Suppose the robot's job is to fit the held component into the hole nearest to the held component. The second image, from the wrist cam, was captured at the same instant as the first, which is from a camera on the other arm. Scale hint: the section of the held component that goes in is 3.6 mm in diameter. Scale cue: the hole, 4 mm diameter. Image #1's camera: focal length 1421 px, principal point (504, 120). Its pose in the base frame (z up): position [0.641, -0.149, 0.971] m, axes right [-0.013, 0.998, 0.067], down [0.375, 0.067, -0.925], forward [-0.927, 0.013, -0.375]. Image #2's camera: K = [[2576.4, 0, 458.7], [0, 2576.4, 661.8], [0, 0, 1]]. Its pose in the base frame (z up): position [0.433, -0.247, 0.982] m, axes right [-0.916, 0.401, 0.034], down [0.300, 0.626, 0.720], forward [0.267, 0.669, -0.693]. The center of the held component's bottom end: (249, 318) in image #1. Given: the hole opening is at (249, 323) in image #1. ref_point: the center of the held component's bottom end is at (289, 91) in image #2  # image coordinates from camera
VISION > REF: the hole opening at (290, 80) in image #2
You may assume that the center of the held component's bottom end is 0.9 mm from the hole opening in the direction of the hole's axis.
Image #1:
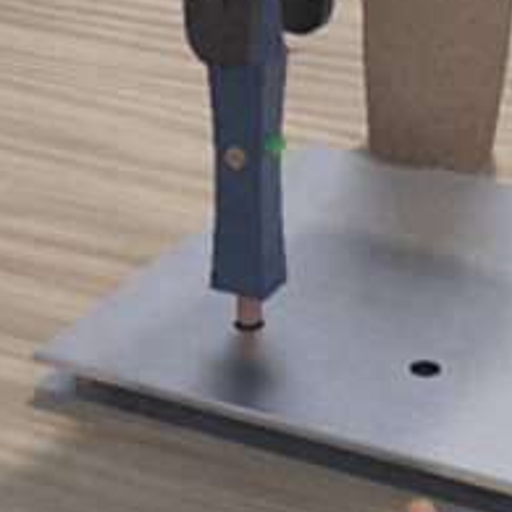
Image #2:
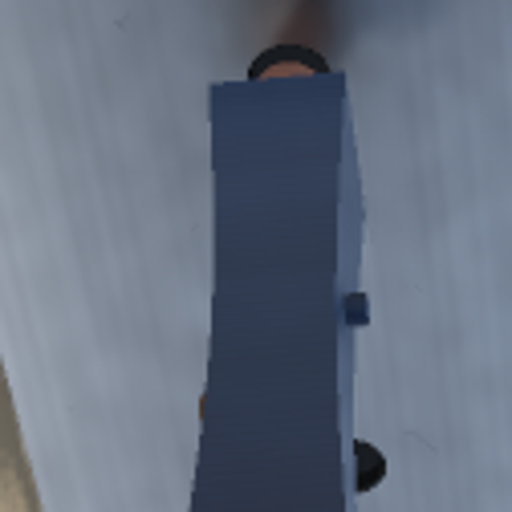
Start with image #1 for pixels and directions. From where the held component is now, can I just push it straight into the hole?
Yes. It's lined up and straight, so slide it straight in.

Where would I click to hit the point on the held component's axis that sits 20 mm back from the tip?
(248, 188)

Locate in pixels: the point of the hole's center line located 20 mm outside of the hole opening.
(248, 194)

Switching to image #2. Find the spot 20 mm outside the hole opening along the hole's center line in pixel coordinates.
(284, 325)

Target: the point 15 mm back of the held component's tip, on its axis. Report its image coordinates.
(286, 269)

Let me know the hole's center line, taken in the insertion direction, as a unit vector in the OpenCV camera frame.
[-0.03, -0.72, 0.69]

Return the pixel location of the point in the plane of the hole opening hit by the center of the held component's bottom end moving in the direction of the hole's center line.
(290, 81)

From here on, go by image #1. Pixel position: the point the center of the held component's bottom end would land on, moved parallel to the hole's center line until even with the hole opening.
(249, 323)
